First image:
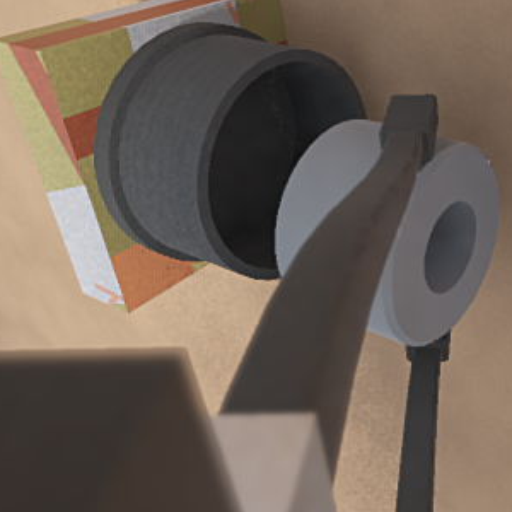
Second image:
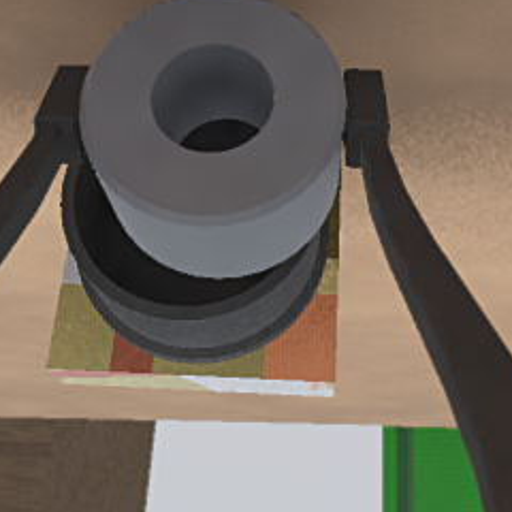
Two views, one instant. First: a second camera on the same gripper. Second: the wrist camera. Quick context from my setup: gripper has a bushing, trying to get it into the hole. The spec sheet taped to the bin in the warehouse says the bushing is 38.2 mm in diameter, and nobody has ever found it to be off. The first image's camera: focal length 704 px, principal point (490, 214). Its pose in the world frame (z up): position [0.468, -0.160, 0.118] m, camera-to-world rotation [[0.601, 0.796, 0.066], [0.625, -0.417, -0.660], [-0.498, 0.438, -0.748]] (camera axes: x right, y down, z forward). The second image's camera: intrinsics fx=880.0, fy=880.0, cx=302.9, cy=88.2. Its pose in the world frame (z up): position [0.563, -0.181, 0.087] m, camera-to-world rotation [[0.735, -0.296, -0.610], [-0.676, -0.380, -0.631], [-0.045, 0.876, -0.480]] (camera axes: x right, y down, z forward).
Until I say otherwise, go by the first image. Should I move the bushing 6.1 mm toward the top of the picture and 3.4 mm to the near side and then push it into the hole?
Yes. It's already straight, so go ahead.
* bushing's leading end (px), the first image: (347, 215)
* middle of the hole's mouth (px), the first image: (294, 167)
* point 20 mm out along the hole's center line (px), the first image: (373, 190)
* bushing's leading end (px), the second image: (224, 165)
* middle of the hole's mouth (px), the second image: (192, 189)
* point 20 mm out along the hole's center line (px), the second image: (179, 142)
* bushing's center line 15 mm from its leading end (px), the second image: (217, 125)
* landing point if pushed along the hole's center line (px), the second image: (229, 195)
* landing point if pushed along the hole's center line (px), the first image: (296, 199)
